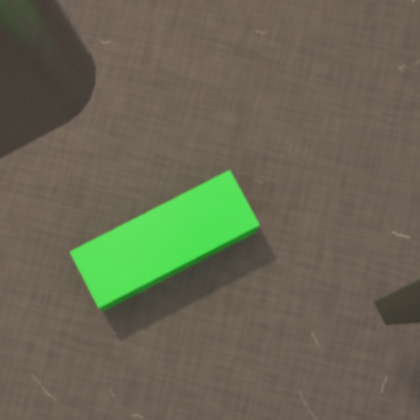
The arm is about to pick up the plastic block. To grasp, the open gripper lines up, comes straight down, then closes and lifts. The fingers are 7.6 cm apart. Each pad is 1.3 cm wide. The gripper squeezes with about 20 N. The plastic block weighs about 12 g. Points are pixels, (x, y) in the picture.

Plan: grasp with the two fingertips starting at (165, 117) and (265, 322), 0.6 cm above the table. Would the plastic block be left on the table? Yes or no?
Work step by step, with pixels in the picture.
Way in: clear.
The fingers overlap it by 0.5 cm from their tips.
Width at the pads: 2.0 cm
Once gripped, the pads press on it head-on.
Weight: about 12 g
Center of mass: (165, 241), 1.8 cm horizontally from the middle of where it's gripped
The pads can hold that.
Answer: No
